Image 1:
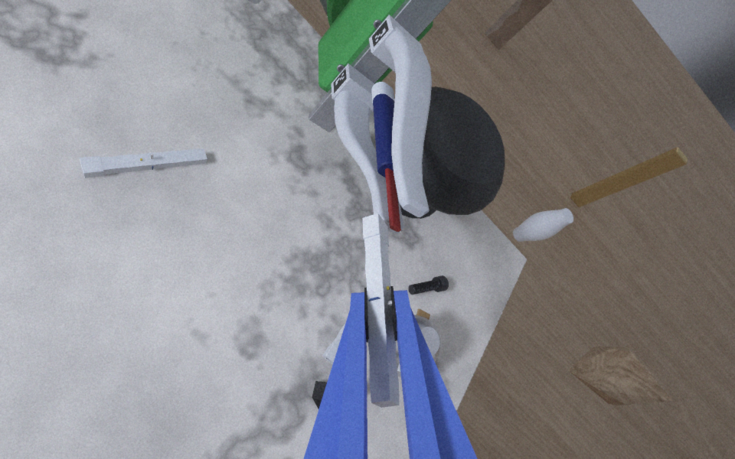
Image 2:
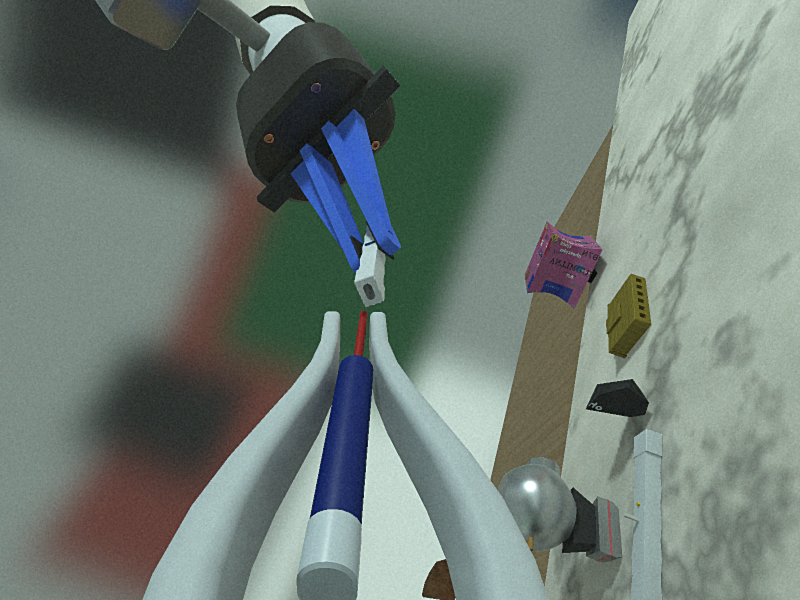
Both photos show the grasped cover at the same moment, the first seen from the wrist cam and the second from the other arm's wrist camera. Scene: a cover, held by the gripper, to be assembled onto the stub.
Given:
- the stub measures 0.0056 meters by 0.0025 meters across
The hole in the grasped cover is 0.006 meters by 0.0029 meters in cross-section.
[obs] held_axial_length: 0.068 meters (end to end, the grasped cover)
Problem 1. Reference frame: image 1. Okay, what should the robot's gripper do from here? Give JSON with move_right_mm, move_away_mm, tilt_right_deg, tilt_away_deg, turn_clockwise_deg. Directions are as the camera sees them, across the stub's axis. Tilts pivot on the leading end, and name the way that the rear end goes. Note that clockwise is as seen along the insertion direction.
{"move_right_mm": 7.9, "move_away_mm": 5.8, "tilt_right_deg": 0, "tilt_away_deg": 0, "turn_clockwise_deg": -24}

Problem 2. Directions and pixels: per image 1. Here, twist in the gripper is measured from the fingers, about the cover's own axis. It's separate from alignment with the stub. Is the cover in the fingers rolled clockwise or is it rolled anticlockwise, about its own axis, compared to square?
anticlockwise

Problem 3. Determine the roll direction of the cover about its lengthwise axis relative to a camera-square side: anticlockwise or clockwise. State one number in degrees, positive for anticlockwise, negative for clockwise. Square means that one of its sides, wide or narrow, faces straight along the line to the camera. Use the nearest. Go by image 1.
+22

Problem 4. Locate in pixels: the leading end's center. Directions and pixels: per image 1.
(375, 221)

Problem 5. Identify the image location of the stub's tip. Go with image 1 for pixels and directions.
(395, 228)

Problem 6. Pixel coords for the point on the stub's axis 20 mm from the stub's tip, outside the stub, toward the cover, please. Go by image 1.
(399, 271)

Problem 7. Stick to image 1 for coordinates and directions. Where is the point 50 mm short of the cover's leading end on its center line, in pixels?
(382, 345)

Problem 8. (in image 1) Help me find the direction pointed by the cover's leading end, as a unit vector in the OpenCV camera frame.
[-0.03, -0.82, 0.57]

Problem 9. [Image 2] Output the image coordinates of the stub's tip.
(363, 318)

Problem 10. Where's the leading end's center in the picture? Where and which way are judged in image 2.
(369, 291)

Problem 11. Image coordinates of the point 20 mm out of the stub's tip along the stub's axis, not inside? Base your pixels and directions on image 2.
(367, 292)

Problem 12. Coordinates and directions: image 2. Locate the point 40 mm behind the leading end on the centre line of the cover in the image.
(374, 249)

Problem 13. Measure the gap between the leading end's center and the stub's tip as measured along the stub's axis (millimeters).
0 mm

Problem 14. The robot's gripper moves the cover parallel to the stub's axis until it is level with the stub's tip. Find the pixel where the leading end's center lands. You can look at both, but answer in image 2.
(369, 292)

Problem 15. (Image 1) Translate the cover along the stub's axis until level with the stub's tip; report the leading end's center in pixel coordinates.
(375, 221)

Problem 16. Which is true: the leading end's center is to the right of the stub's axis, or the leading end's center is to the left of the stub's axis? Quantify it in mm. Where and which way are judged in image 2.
right, 1 mm

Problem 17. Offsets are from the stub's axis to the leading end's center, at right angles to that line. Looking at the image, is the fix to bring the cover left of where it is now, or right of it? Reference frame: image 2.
The fix is to bring it left.
